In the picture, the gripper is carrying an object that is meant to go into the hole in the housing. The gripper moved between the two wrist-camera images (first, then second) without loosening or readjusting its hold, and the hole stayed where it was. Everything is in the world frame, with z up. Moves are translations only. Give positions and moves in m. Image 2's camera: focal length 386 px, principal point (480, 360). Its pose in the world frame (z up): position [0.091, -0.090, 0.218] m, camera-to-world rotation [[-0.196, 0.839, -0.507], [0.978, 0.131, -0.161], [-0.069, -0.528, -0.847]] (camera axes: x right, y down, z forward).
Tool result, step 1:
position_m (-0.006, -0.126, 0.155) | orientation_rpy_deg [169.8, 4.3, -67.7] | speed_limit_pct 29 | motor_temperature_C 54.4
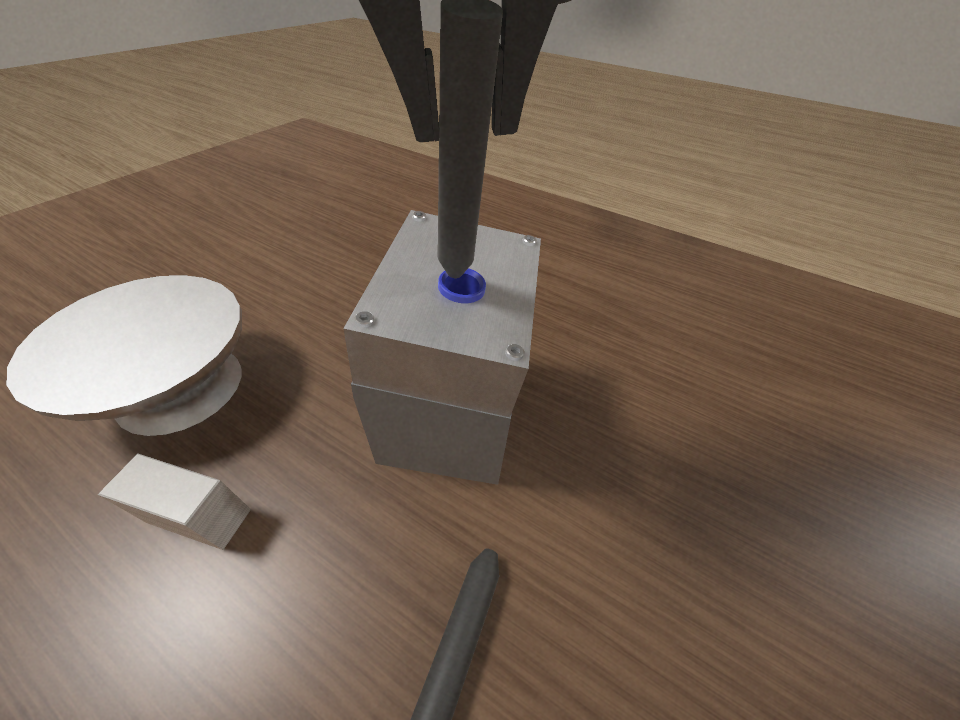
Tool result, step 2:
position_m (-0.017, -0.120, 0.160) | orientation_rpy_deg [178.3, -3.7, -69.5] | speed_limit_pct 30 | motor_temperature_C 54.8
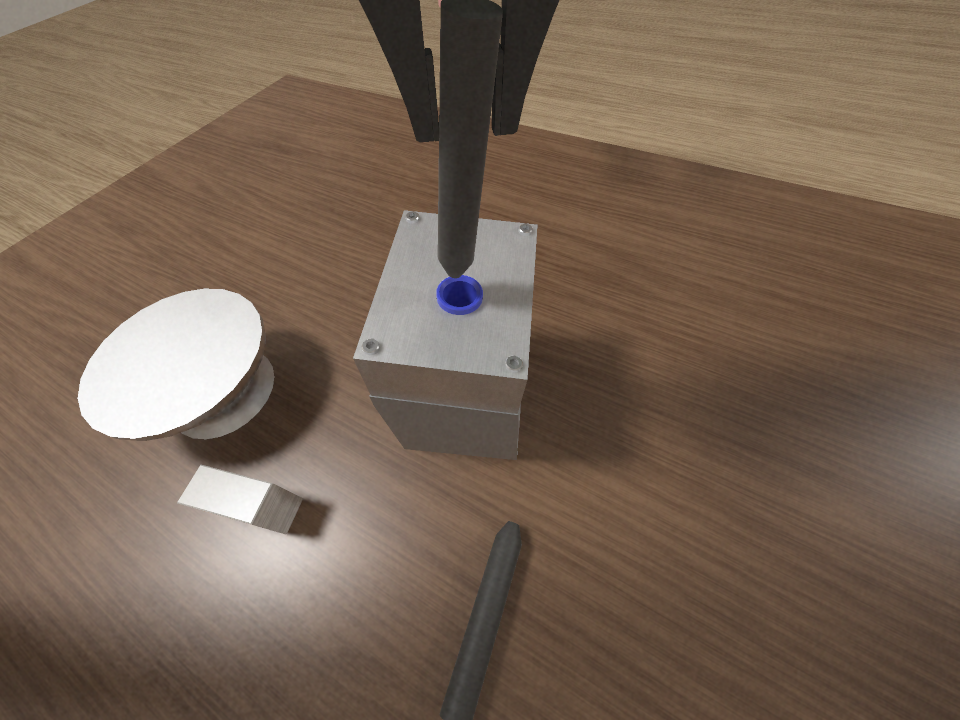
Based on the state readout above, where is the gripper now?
(-0.017, -0.120, 0.160)
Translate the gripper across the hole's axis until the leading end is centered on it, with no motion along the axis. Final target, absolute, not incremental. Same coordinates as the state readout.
(-0.015, -0.118, 0.160)
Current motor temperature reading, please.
54.8 C
